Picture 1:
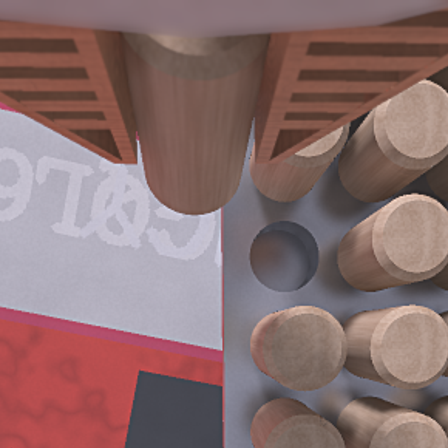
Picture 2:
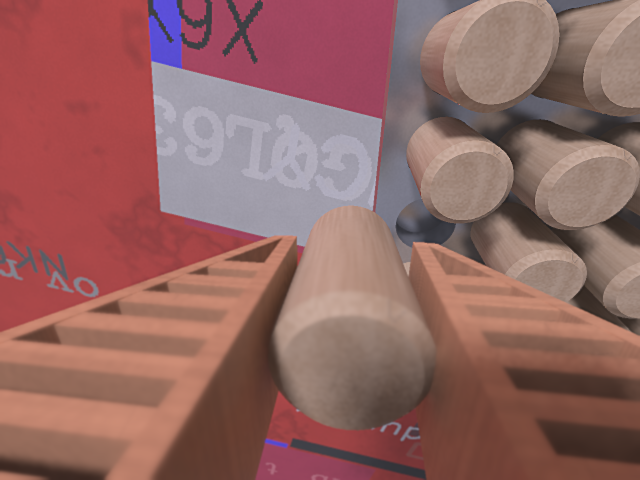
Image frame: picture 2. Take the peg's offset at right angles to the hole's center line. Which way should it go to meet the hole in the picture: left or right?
Right
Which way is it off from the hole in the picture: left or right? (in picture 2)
Left
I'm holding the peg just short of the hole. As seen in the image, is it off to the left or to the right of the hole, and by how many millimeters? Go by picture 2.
To the left, 22 mm
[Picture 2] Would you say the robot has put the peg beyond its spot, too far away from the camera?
No
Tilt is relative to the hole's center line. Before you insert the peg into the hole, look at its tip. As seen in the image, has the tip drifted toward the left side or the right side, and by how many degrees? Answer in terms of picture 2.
The left side, 4 degrees
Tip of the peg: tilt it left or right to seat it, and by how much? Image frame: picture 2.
Right by 4°
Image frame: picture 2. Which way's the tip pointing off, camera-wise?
Away from the camera.
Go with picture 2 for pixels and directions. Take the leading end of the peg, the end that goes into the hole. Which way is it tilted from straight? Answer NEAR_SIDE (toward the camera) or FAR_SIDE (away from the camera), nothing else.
FAR_SIDE
